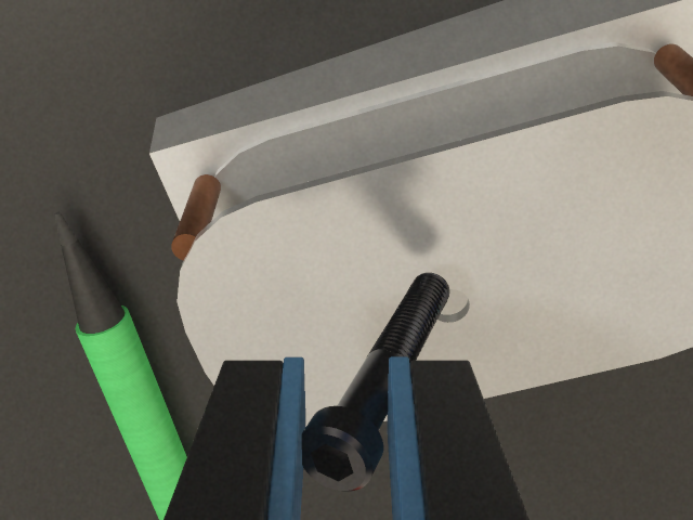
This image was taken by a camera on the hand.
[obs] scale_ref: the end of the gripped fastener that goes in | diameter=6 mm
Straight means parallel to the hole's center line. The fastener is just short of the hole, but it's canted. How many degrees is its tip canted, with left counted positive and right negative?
-21°
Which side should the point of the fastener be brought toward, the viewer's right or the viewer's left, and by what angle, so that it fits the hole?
The viewer's left, 21°
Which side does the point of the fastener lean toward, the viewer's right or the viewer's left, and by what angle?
The viewer's right, 21°
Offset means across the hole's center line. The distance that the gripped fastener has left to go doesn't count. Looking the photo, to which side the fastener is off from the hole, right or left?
Left
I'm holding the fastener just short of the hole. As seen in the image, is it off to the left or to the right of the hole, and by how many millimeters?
To the left, 2.3 mm
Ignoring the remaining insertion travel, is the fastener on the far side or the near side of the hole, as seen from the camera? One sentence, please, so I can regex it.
It is on the near side.
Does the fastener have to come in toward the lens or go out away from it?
out
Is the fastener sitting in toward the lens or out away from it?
in
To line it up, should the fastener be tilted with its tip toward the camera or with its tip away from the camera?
Tilt it 5° with its tip toward the camera.
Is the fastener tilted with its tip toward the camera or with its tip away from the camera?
It's tilted 5° with its tip away from the camera.
